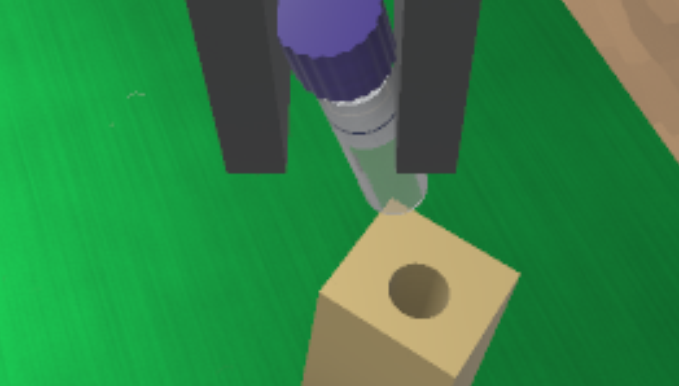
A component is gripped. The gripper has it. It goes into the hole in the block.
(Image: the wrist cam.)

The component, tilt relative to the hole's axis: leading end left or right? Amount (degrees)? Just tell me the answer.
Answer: 11° right
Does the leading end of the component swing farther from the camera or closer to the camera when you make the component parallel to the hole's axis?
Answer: closer
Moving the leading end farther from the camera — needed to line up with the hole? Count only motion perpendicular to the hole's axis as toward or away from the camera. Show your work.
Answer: Leading end at (396, 186), hole at (419, 290)
Gap along the axis ≈ 26.0 mm
Pushed straight in, it lands at (374, 269)
Its miss has a component of 7.1 px farther from the camera
Scale that way ≈ 4.91 px/mm
Offset = 7.1 / 4.91 = 1.4 mm
So: no
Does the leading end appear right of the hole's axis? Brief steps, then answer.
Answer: Leading end at (396, 186), hole at (419, 290)
Gap along the axis ≈ 26.0 mm
Pushed straight in, it lands at (374, 269)
Its miss has a component of 48.4 px left
Scale that way ≈ 5.68 px/mm
Offset = 48.4 / 5.68 = 8.5 mm
So: no
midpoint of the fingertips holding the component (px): (342, 96)
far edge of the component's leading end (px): (402, 159)
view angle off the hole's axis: 31°
